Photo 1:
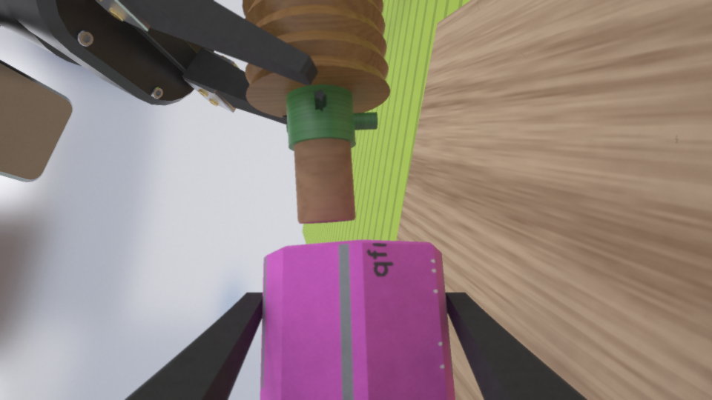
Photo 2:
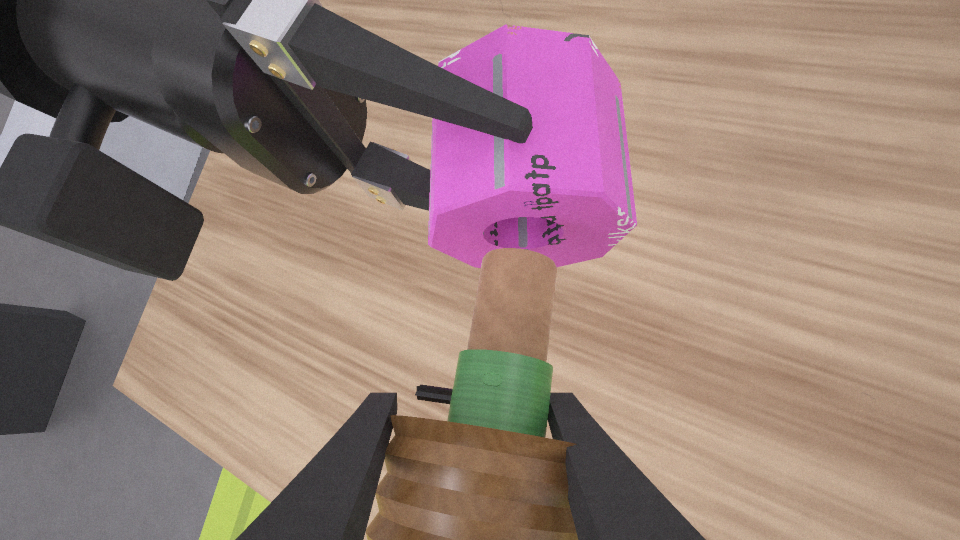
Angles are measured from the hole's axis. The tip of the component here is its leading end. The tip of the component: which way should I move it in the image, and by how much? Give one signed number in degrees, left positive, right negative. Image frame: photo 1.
2°
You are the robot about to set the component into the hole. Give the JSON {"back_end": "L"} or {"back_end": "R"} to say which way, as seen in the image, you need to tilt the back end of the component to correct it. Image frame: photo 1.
{"back_end": "R"}
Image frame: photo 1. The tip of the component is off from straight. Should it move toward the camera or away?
toward
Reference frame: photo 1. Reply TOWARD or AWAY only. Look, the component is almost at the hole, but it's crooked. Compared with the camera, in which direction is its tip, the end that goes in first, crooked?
AWAY
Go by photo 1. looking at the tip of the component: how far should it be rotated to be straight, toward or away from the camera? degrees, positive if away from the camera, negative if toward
-9°
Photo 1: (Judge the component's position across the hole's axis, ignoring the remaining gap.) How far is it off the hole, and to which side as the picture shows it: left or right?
6 mm to the left
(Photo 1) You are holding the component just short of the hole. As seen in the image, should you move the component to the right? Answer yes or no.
Yes
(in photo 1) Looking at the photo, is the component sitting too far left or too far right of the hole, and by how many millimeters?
Too far left, 6 mm
